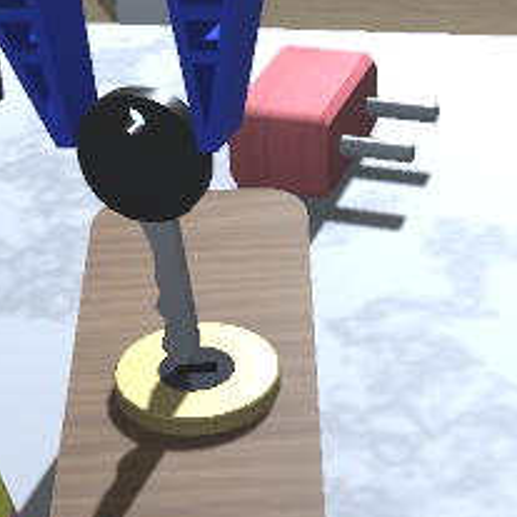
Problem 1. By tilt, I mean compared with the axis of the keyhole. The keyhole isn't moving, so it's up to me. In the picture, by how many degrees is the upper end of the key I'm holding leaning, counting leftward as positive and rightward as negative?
5°
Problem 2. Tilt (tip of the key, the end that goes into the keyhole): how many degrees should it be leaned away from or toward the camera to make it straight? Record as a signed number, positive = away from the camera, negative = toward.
5°
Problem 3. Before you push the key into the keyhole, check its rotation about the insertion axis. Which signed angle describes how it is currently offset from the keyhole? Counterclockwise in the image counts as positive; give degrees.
-21°
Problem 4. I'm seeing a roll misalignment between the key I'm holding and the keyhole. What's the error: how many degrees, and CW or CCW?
21° CW
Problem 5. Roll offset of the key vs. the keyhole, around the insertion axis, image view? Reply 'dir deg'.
cw 21
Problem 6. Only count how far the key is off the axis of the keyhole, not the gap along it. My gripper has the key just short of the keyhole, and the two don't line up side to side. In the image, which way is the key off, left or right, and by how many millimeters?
Left, 1.9 mm
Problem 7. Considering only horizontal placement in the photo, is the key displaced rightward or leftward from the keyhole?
It's displaced leftward.
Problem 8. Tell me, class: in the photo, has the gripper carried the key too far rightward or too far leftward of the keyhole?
It has carried it too far leftward.
